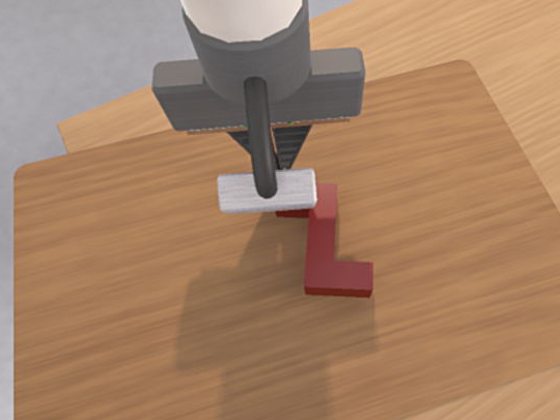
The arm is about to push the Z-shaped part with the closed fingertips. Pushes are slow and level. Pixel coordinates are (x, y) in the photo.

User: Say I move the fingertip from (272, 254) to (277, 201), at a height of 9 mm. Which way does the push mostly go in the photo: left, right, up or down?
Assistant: up

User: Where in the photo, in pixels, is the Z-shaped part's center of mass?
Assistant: (321, 238)

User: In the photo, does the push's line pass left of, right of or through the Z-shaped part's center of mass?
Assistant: Left of it

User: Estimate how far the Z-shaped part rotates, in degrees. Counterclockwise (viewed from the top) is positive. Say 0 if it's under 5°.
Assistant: -10
